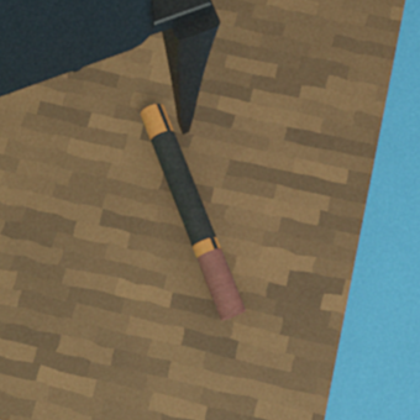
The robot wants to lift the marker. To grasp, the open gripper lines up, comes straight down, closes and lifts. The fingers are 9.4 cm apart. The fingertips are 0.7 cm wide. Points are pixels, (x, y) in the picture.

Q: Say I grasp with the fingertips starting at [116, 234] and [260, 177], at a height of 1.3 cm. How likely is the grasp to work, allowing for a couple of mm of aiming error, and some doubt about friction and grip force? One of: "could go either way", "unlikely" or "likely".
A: could go either way
